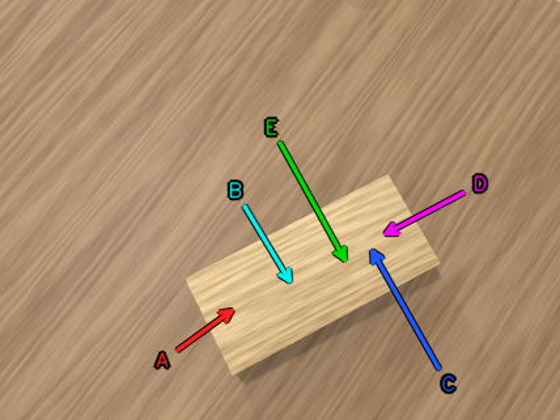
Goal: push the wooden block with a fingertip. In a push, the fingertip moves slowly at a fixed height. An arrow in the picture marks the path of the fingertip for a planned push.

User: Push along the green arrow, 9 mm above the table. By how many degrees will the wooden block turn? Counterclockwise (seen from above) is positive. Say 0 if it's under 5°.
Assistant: -33
